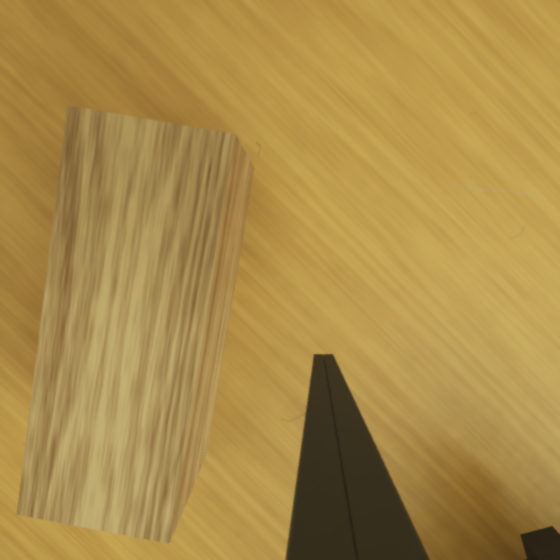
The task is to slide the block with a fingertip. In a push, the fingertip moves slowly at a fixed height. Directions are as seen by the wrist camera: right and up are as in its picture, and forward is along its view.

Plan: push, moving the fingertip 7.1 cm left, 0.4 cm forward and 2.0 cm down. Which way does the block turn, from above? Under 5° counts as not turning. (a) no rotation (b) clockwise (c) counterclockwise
b

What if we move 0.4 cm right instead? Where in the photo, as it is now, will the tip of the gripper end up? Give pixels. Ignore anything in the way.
[337, 370]

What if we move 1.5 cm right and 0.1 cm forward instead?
[372, 369]
